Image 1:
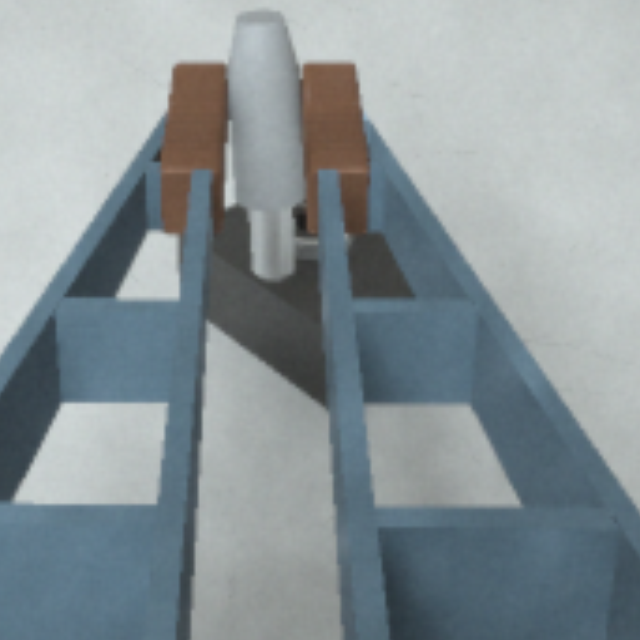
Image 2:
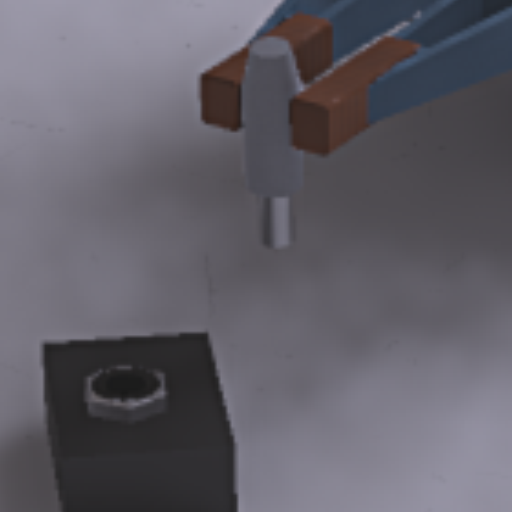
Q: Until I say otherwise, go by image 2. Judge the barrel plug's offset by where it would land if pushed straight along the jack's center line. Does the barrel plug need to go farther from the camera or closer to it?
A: Closer to the camera, by 22.9 mm.
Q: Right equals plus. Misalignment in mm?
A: 23.3 mm
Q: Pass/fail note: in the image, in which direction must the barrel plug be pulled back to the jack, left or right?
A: Left
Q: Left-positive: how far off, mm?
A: -23.3 mm
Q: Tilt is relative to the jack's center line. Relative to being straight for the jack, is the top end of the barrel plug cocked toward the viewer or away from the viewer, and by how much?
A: Toward the viewer, 6.2°
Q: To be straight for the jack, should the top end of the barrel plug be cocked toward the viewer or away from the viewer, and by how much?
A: Away from the viewer, 6.2°
